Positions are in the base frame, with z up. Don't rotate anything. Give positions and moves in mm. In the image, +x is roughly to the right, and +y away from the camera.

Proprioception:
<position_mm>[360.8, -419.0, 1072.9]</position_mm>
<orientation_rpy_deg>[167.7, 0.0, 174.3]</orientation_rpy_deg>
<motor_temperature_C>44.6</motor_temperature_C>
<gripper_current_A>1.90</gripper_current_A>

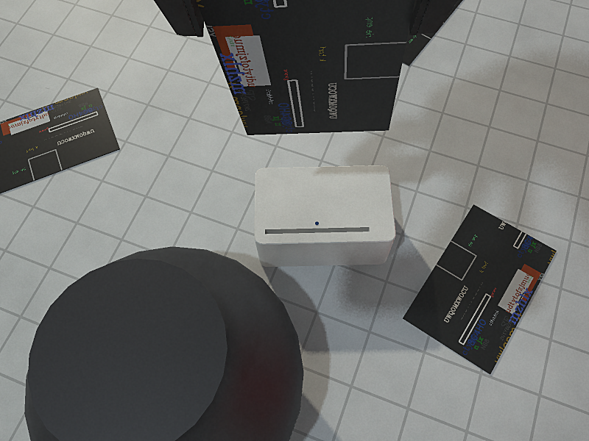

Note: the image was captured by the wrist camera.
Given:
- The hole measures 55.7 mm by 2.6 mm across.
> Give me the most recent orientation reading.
[167.7, 0.0, 174.3]
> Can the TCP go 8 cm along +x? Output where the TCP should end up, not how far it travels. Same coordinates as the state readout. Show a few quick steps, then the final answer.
Now at [360.8, -419.0, 1072.9]
Move by [80.0, 0.0, 0.0]
x: 360.8 + 80.0 = 440.8
y: -419.0 + 0.0 = -419.0
z: 1072.9 + 0.0 = 1072.9
Answer: [440.8, -419.0, 1072.9]
